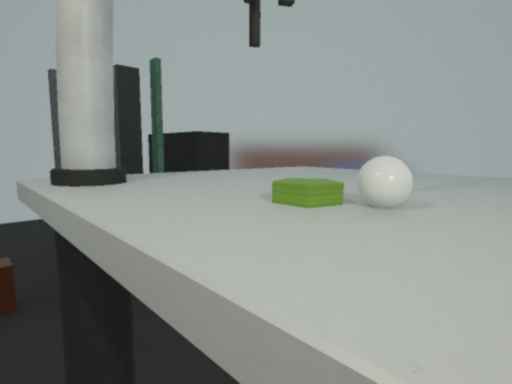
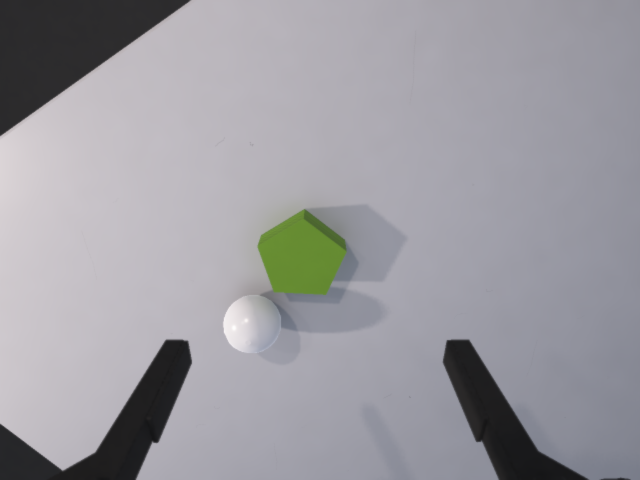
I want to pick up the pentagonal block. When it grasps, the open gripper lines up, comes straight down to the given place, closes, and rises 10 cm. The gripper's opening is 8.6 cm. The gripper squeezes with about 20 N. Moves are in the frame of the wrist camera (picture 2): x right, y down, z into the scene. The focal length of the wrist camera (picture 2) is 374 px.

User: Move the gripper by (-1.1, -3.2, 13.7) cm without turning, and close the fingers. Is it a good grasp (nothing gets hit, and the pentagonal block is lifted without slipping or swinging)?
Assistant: Yes.
